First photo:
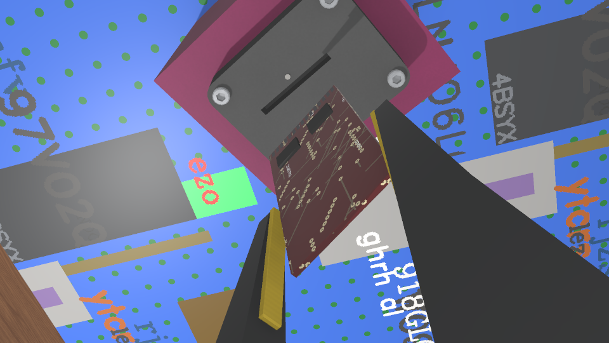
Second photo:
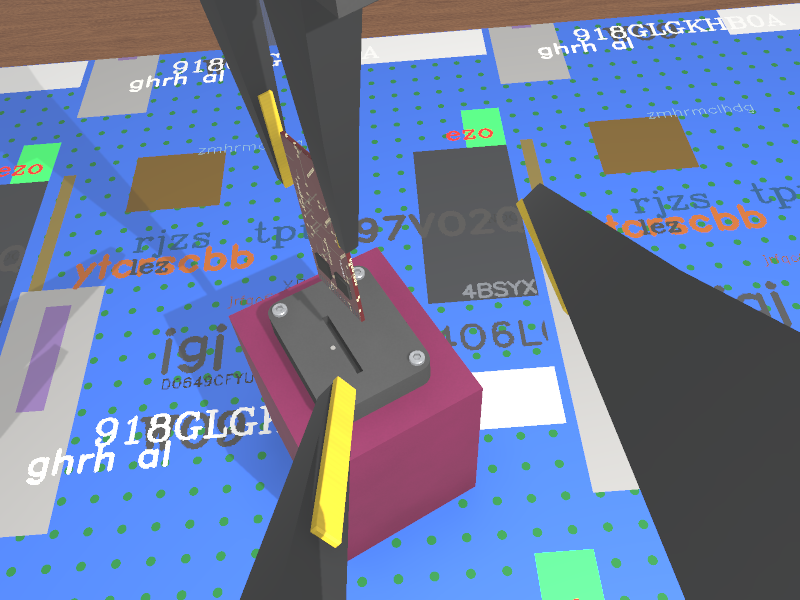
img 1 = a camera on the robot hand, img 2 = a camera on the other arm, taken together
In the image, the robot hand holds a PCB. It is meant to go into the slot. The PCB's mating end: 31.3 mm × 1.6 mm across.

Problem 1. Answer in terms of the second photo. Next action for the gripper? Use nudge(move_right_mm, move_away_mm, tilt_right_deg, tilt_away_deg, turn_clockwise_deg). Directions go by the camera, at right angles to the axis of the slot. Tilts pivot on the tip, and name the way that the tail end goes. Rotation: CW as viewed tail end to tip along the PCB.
nudge(-3.4, -0.8, 2, -8, 6)
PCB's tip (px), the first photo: (302, 122)
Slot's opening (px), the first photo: (295, 84)
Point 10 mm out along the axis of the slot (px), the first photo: (295, 94)
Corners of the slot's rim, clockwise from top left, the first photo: (260, 109), (326, 52), (331, 58), (265, 115)
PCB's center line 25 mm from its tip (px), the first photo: (313, 149)
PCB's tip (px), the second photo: (341, 298)
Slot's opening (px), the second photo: (342, 343)
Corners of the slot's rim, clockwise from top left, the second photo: (321, 318), (327, 315), (363, 370), (357, 373)
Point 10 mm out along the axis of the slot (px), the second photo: (339, 330)
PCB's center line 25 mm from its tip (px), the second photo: (329, 250)
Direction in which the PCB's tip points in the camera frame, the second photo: [0.11, 0.69, 0.72]
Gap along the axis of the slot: 29 mm
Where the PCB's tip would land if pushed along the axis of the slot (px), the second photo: (349, 340)
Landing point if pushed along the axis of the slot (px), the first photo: (301, 91)
